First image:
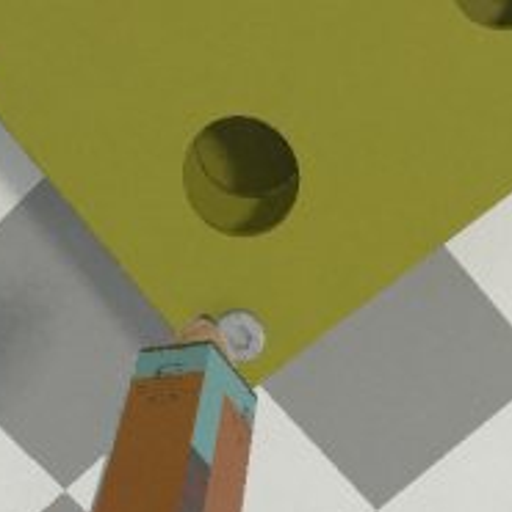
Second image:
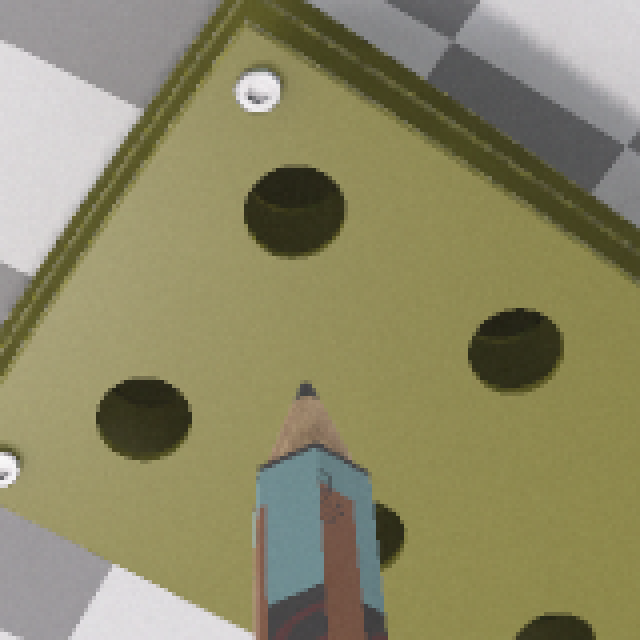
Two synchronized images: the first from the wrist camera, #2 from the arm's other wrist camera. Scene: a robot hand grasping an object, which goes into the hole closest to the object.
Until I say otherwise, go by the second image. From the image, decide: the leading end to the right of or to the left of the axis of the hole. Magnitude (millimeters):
0.2 mm right
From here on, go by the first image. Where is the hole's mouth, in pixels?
(241, 177)
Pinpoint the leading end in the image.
(205, 319)
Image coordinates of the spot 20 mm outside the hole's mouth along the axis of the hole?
(227, 237)
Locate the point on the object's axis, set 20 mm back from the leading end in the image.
(186, 409)
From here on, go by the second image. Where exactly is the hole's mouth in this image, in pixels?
(295, 212)
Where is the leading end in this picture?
(306, 386)
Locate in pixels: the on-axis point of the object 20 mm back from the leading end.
(311, 502)
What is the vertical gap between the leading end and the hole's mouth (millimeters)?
42.4
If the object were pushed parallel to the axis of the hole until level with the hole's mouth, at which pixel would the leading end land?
(297, 211)
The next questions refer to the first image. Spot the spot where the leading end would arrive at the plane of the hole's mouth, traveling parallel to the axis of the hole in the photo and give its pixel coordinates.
(238, 177)
